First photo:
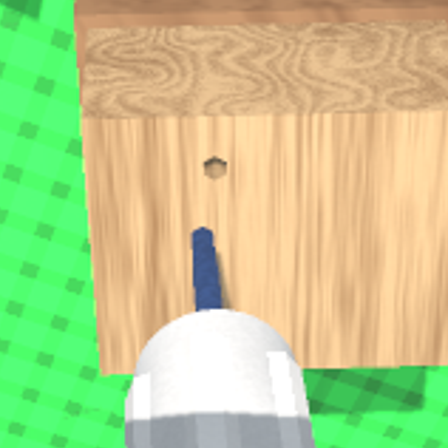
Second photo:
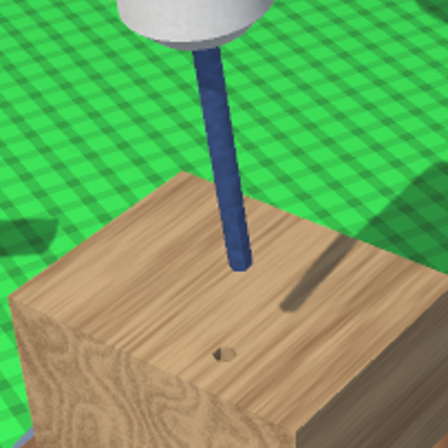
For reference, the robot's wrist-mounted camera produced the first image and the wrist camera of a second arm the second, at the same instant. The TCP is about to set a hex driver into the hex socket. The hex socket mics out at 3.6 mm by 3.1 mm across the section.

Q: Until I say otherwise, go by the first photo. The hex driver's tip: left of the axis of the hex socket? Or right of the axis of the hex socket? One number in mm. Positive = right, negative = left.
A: -2.2
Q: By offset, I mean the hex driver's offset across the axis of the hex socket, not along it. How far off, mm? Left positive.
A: 2.2 mm
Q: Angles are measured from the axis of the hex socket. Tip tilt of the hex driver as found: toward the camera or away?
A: As found, the tip is tilted 6° away from the camera.
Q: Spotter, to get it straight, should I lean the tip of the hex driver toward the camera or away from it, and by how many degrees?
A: Toward the camera, 6°
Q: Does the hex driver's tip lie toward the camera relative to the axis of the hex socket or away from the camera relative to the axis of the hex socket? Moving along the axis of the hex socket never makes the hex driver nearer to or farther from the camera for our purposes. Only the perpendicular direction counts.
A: away
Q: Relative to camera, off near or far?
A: Far
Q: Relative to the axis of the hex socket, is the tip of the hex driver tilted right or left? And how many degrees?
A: left, 1°
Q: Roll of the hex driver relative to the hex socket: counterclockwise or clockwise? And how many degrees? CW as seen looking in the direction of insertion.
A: counterclockwise, 1°
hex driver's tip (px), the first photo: (202, 237)
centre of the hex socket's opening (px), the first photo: (215, 168)
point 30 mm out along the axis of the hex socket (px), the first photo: (221, 283)
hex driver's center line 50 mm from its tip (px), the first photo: (221, 432)
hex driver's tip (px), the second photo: (241, 265)
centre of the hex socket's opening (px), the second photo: (224, 354)
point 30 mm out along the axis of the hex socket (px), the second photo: (211, 169)
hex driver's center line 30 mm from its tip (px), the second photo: (209, 70)
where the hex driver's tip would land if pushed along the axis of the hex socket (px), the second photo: (246, 351)
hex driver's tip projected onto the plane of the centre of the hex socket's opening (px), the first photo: (200, 183)
